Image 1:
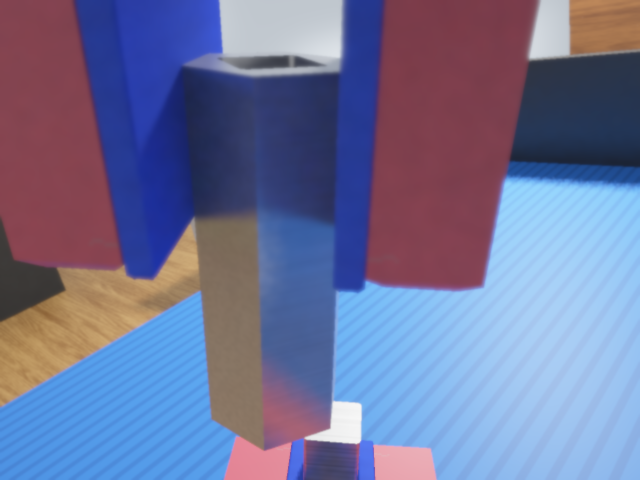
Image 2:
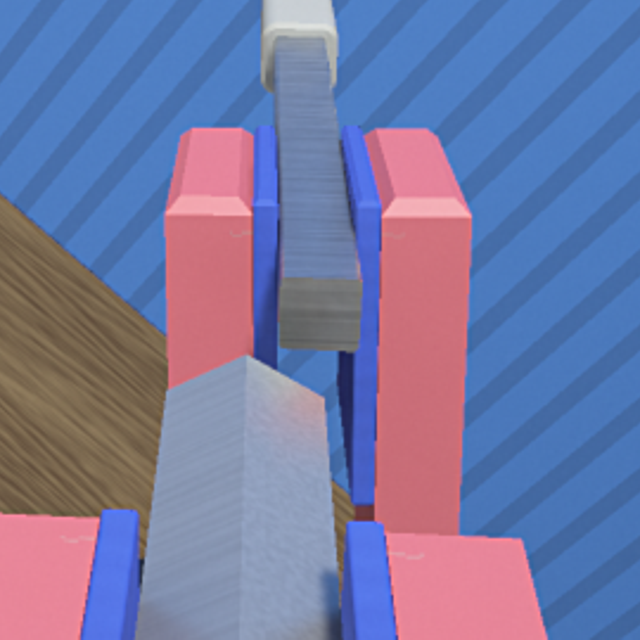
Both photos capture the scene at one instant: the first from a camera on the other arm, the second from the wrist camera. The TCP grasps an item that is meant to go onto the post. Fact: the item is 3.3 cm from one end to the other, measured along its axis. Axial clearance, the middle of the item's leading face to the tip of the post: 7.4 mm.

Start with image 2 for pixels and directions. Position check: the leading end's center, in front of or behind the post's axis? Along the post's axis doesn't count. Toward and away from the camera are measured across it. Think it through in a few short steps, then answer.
Image 2: leading end at (243, 430), post at (320, 314)
Image 1: leading end at (276, 402), post at (333, 420)
Let g be the gap along the axis, d the offset away from image 2's camera, and s the offset to the right in image 2
s ≈ -6.0 mm
In image 2 it looks 8.1 mm out along the axis: 0.49 g + 0.87 d + 0.05 s = 8.1
In image 1 it looks 1.4 mm out along the axis: 0.72 g - 0.69 d + 0.02 s = 1.4
Solving: g = 7.4 mm, d = 5.5 mm
Answer: behind
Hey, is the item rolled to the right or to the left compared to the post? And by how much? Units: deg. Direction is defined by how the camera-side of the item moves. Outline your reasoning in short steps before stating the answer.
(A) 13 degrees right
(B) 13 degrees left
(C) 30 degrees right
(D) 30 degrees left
Across its leading end, its midline runs from (170, 462) to (319, 398)
Matched to the post, that would run from (160, 427) to (328, 434)
So it's rolled about 30° to the left
Answer: D
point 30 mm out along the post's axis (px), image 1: (344, 174)
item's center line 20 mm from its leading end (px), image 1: (273, 221)
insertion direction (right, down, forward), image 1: [-0.02, 0.90, 0.43]
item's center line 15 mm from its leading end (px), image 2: (240, 567)
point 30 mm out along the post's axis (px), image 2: (341, 578)
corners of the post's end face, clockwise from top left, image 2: (280, 276), (363, 279), (358, 351), (278, 348)
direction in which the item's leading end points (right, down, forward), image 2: [0.07, -0.32, 0.95]
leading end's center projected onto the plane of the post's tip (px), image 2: (245, 376)
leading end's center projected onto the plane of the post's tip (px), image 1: (276, 456)
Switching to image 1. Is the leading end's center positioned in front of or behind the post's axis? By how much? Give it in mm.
5.3 mm in front
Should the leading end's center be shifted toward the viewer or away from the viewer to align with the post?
away
